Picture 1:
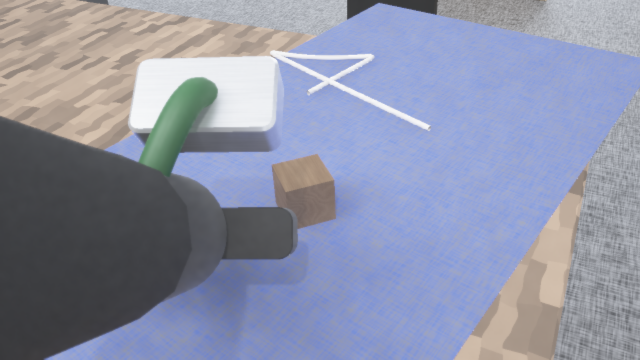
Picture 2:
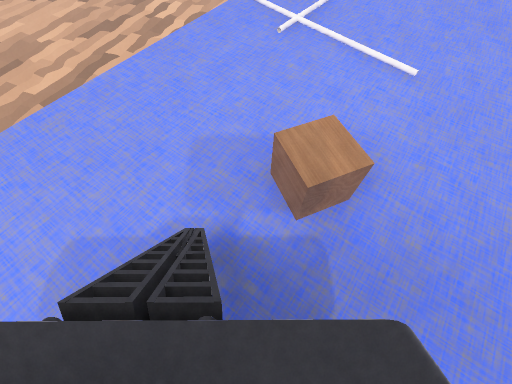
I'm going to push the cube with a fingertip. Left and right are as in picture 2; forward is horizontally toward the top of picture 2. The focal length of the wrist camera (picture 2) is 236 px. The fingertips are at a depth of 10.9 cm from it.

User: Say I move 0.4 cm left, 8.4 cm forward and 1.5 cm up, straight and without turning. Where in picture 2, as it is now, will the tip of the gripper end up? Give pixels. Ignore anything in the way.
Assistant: (202, 91)

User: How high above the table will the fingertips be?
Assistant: 2.8 cm

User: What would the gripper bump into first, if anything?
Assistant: Nothing
